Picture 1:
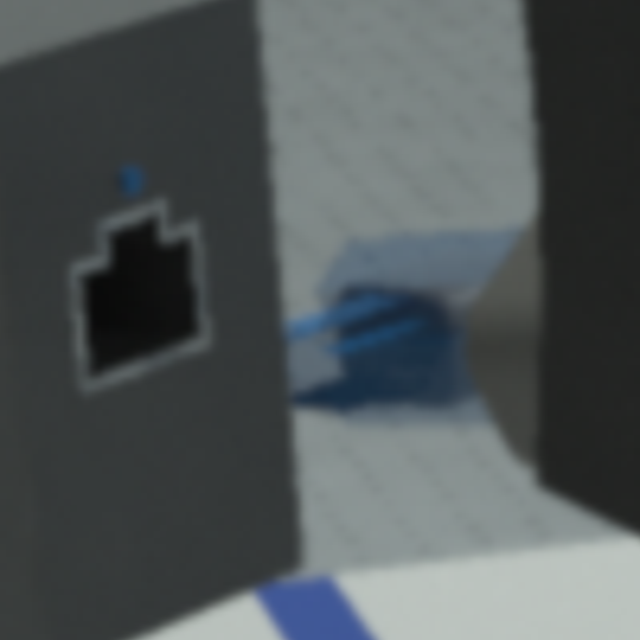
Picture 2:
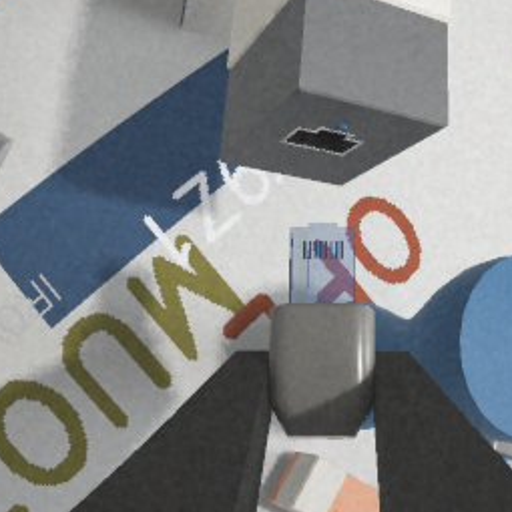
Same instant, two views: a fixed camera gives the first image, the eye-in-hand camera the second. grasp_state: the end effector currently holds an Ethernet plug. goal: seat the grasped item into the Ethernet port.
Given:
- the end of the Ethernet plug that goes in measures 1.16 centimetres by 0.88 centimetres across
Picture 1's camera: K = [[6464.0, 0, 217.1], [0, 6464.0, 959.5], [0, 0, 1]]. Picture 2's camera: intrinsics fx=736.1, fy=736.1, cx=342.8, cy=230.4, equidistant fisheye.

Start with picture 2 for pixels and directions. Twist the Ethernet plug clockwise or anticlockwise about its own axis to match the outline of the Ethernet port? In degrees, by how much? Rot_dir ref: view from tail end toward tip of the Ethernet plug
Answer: Clockwise, 27°
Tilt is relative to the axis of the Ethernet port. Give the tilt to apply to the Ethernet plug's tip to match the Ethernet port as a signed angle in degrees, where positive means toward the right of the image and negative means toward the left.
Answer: +2°
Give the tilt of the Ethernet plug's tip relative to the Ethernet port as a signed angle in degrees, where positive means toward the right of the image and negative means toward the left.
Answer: -2°
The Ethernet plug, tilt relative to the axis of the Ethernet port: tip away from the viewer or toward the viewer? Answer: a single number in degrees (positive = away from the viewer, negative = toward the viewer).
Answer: 5
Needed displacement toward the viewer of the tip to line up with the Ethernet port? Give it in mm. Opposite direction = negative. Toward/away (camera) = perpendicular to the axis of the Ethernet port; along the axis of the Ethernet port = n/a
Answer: 1.3
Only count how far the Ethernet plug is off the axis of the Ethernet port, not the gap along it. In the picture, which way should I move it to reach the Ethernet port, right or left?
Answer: left
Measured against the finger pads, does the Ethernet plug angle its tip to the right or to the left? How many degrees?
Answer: 0°
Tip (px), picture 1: [363, 330]
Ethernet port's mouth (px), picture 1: [139, 306]
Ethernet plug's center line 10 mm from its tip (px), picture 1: [485, 326]
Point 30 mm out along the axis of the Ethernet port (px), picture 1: [505, 341]
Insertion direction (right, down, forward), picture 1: [-0.79, -0.14, 0.60]
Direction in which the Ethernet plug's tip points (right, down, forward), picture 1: [-0.77, -0.04, 0.63]
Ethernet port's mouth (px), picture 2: [321, 142]
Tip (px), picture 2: [323, 232]
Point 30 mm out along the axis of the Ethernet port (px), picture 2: [312, 299]
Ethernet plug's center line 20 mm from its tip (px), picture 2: [322, 339]
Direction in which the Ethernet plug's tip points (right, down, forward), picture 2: [0.00, -0.94, 0.34]
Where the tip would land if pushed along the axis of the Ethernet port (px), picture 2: [327, 144]
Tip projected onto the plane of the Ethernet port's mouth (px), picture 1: [156, 310]
